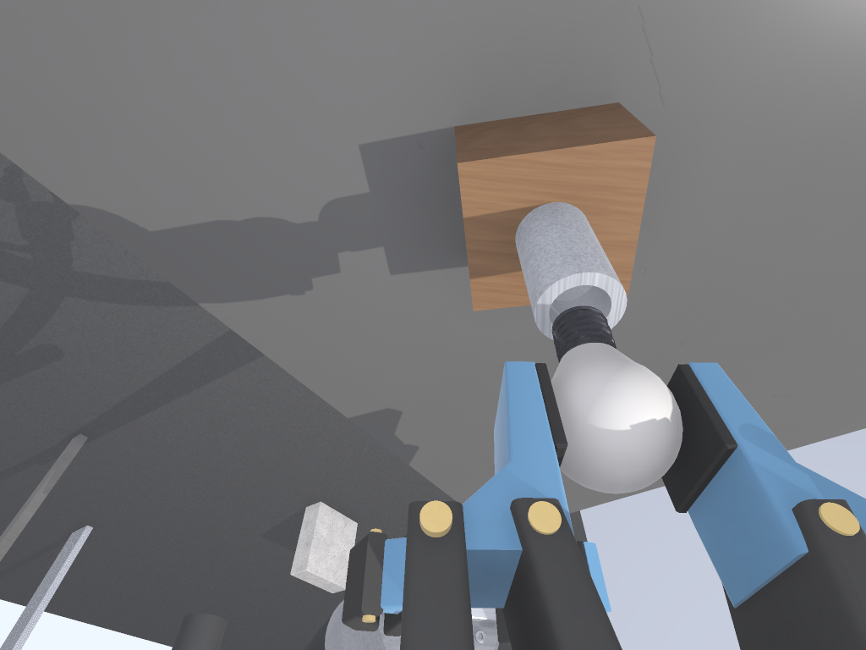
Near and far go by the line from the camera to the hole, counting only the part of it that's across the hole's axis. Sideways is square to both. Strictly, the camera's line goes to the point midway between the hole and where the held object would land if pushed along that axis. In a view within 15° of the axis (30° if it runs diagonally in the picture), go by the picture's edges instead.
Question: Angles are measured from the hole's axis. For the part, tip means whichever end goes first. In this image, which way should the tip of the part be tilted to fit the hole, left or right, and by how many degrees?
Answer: Left, 3 degrees
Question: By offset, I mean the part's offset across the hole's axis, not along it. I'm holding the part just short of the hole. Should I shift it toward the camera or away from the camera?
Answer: I should shift it toward the camera.
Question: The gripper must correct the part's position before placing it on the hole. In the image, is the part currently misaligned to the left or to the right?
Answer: To the left
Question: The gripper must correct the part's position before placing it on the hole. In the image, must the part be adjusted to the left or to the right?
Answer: To the right
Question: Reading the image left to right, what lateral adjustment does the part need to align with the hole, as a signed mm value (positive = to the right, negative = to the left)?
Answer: +1.6 mm
